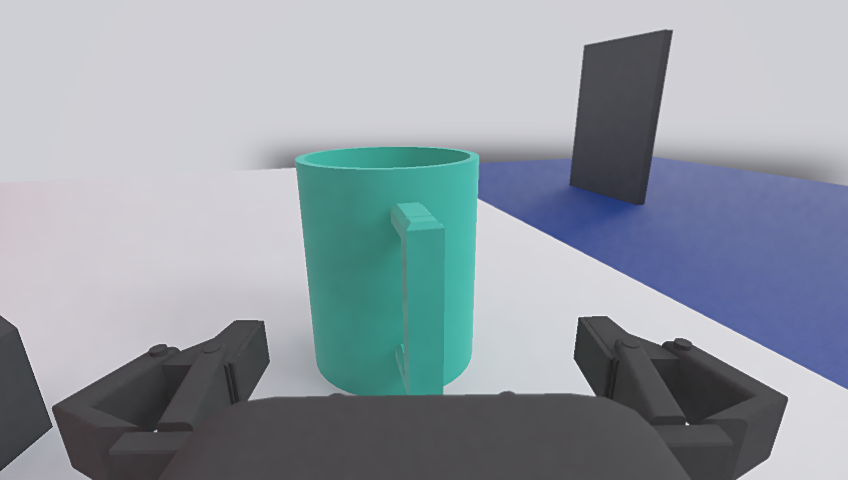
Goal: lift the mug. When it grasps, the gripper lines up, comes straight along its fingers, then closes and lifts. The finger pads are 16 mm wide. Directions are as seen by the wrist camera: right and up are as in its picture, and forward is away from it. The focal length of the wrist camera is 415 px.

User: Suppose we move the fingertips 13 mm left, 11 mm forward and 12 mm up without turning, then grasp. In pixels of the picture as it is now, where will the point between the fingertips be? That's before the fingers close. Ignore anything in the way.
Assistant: [385, 298]

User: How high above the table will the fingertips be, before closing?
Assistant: 50 mm

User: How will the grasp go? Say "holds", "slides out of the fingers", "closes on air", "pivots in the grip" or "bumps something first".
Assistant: holds

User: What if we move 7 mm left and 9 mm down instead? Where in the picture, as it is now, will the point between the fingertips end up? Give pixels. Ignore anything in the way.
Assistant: [402, 367]

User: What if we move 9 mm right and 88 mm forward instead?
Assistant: [439, 301]

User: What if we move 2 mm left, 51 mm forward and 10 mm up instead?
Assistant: [417, 291]

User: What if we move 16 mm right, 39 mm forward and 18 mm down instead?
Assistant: [458, 358]
